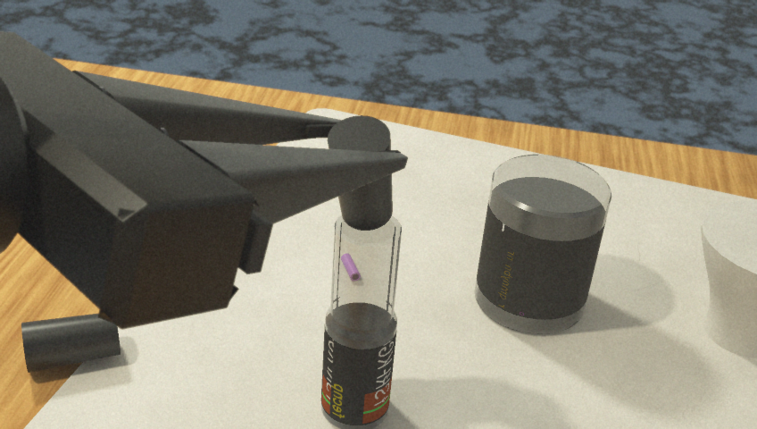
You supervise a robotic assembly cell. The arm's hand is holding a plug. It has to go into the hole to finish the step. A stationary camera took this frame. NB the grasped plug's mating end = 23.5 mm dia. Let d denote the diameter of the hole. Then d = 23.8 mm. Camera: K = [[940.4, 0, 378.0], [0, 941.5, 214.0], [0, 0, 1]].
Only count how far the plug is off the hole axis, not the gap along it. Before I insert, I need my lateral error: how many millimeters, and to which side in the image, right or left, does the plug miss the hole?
1.0 mm, left
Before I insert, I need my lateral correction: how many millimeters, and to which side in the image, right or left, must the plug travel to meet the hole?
1.0 mm, right
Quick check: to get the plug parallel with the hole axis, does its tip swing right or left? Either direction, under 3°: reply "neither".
Left
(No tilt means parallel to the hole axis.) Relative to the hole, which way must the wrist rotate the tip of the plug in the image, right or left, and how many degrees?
Left, 7 degrees
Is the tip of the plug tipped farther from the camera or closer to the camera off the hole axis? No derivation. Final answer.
Farther
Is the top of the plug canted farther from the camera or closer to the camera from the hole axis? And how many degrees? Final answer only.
17° closer
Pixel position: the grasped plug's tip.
(367, 210)
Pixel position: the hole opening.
(368, 227)
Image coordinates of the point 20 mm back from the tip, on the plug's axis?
(363, 179)
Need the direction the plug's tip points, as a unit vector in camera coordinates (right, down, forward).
[0.06, 0.64, 0.77]
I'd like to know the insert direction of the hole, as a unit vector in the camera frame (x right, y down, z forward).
[-0.07, 0.83, 0.55]
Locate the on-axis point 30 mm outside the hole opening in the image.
(372, 166)
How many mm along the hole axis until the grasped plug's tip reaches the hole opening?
7.0 mm
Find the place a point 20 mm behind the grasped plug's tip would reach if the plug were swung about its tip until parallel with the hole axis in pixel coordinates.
(370, 170)
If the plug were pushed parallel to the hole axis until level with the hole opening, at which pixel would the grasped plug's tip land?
(366, 224)
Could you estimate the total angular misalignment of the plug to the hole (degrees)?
18
